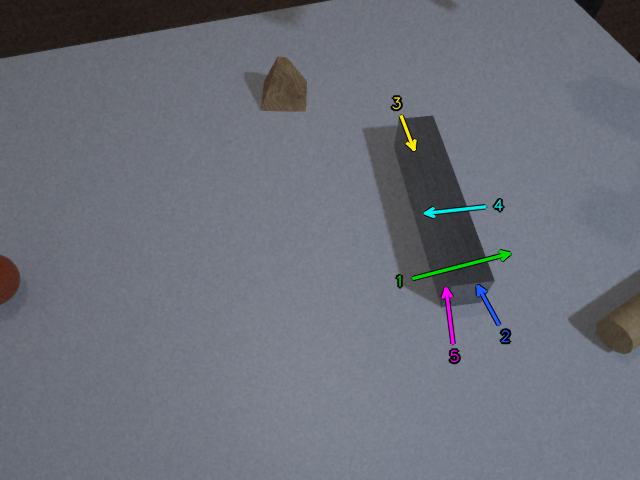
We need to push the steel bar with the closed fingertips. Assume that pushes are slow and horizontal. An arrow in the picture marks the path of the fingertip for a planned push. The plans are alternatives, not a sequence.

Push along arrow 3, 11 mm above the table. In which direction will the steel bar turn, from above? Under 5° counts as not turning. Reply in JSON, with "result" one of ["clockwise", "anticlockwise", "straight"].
{"result": "straight"}

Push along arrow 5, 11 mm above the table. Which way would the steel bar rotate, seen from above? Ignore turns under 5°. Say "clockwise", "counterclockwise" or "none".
none

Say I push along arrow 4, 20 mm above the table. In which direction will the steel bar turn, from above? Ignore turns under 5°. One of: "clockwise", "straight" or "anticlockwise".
clockwise
